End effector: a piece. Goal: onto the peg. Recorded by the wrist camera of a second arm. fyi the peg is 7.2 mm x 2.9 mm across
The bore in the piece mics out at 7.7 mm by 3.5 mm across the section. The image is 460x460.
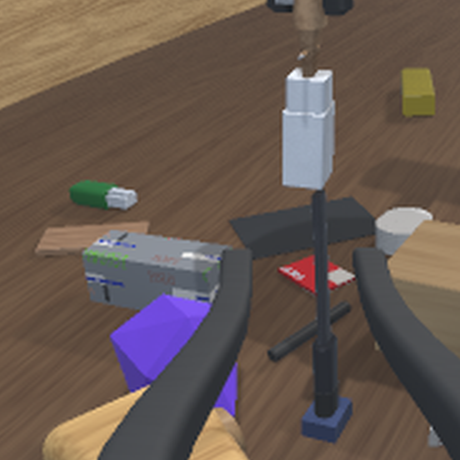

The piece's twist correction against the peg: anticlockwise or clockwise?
The twist correction is clockwise.

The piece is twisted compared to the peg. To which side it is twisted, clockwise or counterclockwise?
Counterclockwise

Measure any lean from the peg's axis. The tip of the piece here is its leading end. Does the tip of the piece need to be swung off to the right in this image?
Yes.

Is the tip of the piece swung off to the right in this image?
No.

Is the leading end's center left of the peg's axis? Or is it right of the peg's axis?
Left
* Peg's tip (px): (318, 192)
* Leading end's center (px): (307, 178)
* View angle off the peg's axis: 67 deg
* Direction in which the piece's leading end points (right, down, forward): [0.00, 0.94, 0.35]
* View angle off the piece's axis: 68 deg

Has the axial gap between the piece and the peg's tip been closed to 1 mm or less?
No
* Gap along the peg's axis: 4.1 mm
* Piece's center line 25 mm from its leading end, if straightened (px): (303, 100)
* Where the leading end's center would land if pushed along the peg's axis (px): (308, 190)
